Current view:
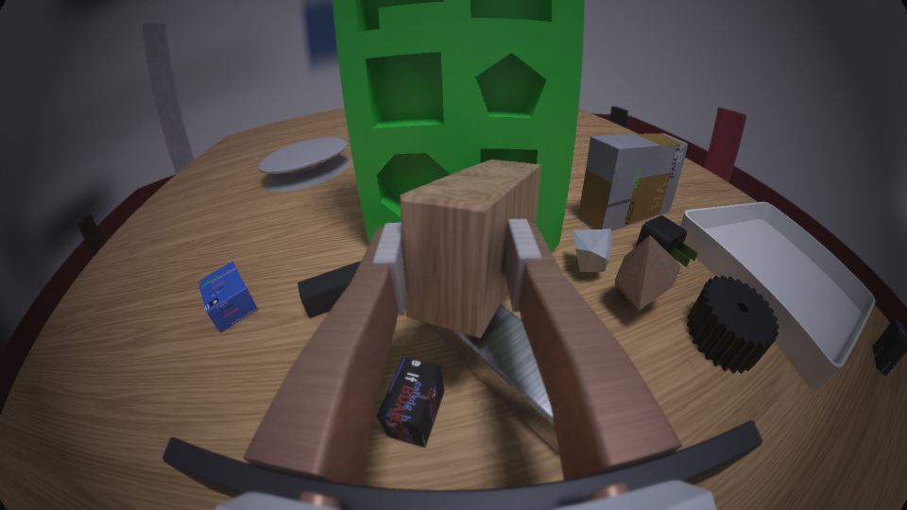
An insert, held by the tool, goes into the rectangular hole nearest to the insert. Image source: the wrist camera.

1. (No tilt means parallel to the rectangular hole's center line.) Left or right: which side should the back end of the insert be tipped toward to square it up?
Right
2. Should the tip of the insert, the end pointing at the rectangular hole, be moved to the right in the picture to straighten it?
No
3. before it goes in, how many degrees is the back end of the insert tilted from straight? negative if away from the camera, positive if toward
+18°
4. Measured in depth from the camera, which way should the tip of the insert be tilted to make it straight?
Toward the camera
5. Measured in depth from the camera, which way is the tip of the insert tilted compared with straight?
Away from the camera
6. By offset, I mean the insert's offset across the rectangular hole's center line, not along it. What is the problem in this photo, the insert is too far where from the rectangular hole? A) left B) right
B
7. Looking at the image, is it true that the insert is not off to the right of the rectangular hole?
No
